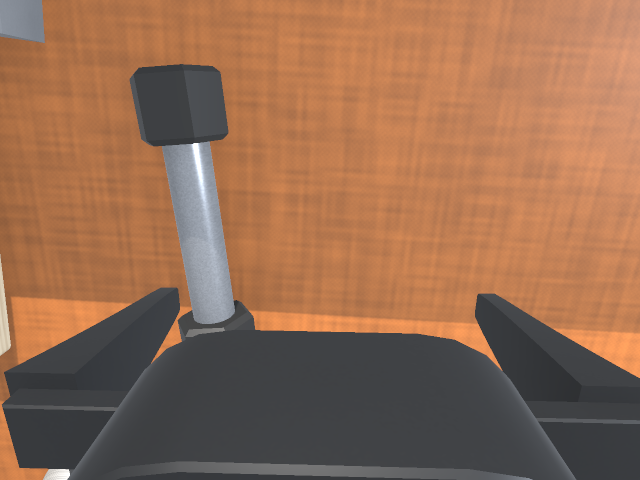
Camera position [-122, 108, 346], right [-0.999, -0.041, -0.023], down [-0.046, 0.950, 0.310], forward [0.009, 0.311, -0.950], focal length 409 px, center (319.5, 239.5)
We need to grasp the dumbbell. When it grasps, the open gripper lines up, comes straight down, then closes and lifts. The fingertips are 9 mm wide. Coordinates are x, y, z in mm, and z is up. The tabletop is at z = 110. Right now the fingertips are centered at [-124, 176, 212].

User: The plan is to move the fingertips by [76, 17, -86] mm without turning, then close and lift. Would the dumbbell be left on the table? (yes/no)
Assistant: no
